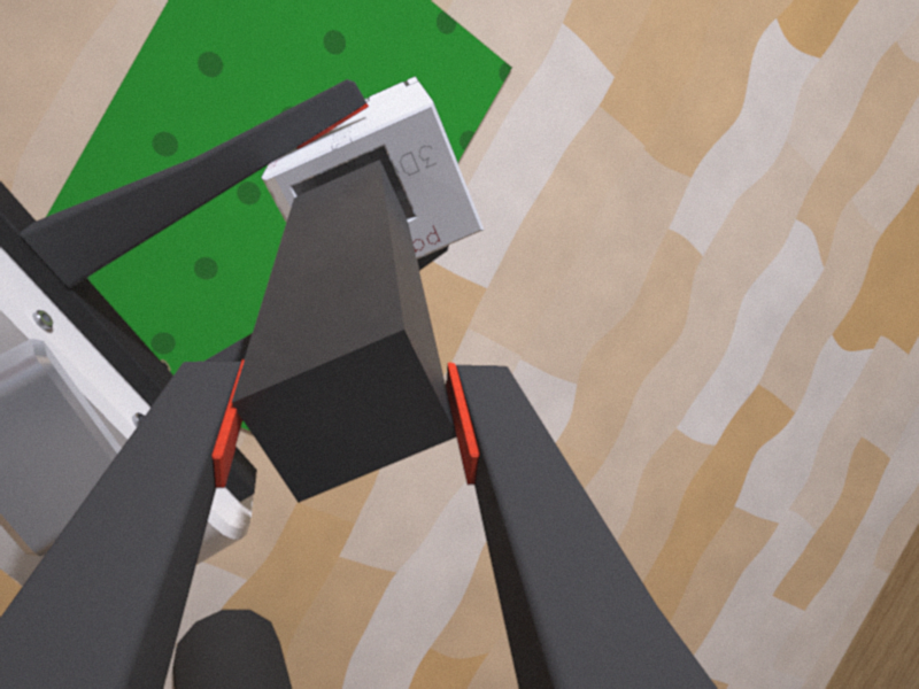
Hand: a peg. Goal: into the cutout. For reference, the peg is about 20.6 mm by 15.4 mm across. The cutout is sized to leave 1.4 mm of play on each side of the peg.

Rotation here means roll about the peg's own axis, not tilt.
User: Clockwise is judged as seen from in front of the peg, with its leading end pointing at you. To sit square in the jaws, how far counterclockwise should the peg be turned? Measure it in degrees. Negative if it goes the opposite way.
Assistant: 27

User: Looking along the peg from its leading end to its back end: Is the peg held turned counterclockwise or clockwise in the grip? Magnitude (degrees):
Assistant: 27 degrees clockwise
